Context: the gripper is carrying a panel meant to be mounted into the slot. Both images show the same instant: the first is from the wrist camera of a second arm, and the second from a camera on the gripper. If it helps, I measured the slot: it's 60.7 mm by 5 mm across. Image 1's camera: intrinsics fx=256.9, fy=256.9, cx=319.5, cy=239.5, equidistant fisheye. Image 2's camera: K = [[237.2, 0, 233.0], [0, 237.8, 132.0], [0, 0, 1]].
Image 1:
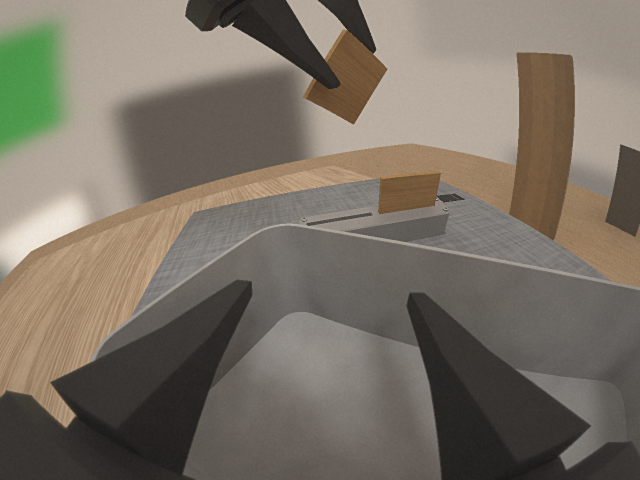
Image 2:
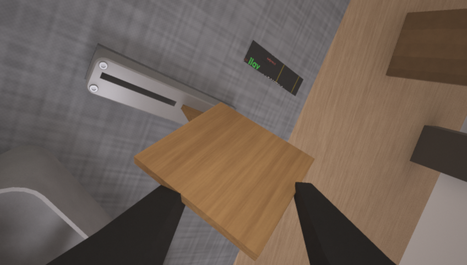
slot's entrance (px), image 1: x=340, y=219
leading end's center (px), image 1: x=330, y=111
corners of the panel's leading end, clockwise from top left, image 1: x=302, y=97, x=305, y=98, x=350, y=123, x=353, y=124
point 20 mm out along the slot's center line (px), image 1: x=339, y=200
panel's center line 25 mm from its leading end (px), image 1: x=346, y=85
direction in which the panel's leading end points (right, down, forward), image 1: [-0.48, 0.77, 0.43]
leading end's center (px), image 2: x=184, y=127
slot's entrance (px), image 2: x=141, y=90
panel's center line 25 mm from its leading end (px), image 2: x=224, y=154
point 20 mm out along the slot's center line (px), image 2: x=145, y=101
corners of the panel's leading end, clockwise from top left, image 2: x=133, y=156, x=220, y=101, x=219, y=107, x=133, y=163
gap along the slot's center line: 91.6 mm
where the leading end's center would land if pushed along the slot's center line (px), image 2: x=152, y=70
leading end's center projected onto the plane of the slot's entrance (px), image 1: x=335, y=207
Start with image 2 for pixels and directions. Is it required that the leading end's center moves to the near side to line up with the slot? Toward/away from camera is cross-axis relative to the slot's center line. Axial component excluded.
no
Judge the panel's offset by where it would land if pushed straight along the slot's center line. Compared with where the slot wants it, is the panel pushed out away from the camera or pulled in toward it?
Pulled in
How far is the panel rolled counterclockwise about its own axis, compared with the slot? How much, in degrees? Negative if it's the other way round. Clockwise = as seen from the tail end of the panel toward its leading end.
+29
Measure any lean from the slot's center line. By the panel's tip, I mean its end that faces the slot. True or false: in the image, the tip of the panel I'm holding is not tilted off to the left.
False
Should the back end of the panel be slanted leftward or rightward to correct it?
It should be slanted leftward.
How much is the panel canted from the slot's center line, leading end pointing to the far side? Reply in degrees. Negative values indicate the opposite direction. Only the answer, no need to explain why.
-23
